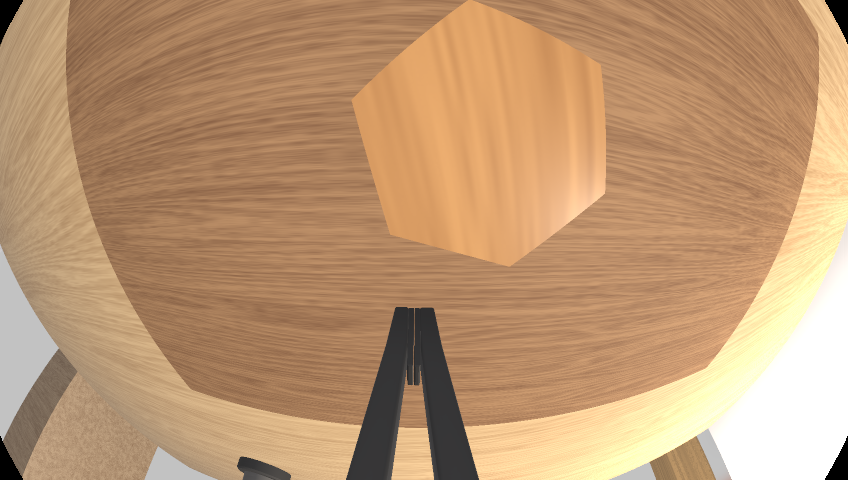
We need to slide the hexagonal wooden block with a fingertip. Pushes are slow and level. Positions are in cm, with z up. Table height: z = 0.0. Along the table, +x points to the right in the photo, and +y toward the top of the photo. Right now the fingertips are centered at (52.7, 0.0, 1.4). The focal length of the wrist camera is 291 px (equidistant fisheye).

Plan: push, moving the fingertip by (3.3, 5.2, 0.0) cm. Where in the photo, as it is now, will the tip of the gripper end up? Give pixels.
(512, 199)

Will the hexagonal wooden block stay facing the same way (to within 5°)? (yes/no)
no
